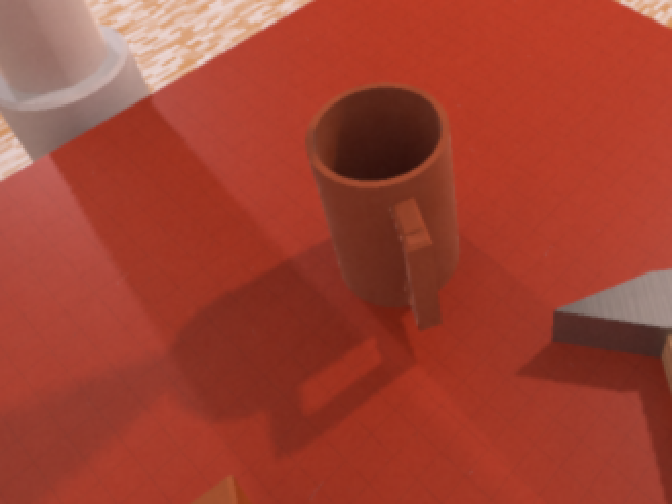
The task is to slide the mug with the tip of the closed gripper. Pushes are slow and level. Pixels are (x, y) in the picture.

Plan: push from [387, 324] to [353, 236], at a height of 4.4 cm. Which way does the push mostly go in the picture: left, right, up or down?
up

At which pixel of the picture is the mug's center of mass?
[394, 213]

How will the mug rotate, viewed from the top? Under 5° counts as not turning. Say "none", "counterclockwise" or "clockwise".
clockwise
